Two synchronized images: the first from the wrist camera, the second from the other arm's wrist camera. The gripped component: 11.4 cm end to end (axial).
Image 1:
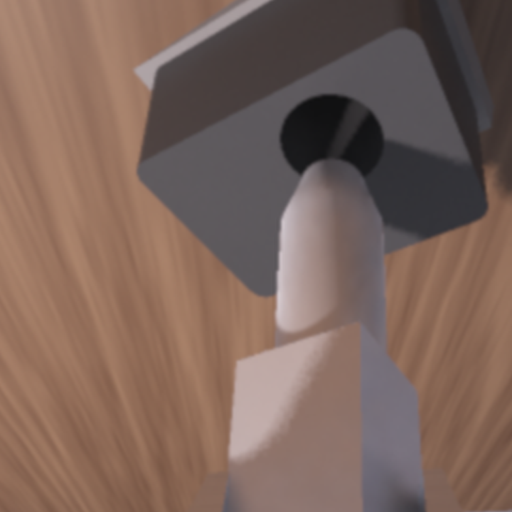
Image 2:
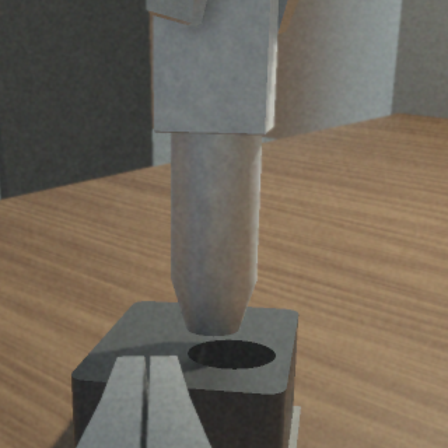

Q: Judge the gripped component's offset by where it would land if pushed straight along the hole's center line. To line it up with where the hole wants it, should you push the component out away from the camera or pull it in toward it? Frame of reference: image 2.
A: Pull in
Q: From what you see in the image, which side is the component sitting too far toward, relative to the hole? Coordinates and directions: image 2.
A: The left
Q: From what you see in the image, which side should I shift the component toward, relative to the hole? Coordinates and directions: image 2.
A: The right
